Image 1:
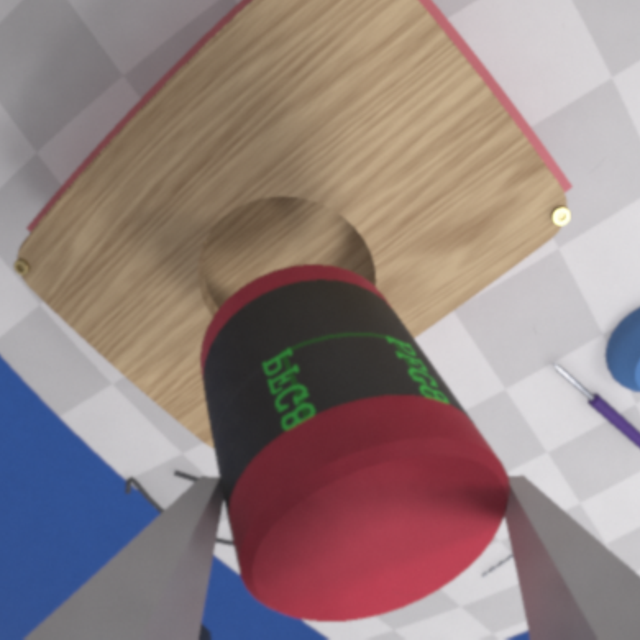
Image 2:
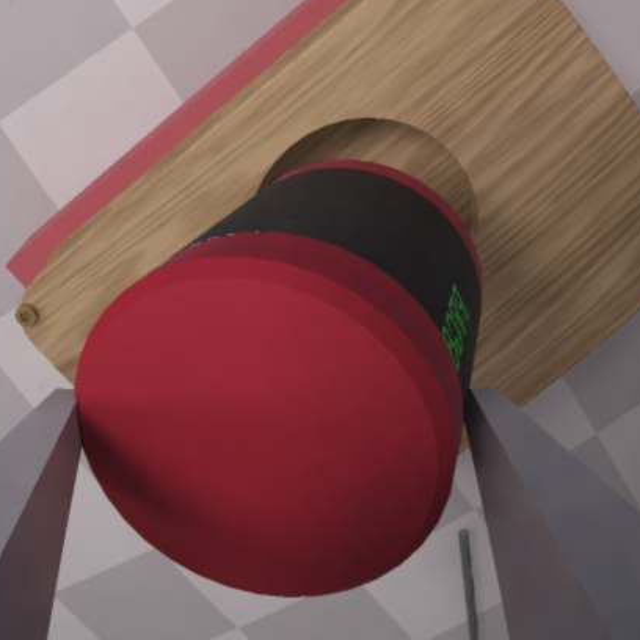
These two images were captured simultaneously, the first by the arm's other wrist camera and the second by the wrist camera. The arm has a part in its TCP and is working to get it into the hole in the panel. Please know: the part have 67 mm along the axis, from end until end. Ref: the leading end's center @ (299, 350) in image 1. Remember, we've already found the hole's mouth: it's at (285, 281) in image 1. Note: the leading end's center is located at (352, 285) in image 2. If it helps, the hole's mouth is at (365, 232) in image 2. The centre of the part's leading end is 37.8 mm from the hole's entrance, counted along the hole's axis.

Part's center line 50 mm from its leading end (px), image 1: (357, 486)
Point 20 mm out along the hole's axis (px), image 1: (278, 313)
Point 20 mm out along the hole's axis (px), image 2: (376, 259)
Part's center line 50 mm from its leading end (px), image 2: (284, 395)
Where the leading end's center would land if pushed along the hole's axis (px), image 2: (335, 229)
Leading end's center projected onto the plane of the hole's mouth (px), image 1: (309, 284)
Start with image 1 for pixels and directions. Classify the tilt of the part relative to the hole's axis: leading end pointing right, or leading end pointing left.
Left
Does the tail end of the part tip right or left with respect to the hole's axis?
Right
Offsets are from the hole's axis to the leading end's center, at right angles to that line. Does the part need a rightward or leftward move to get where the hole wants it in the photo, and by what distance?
Leftward, 7.5 mm
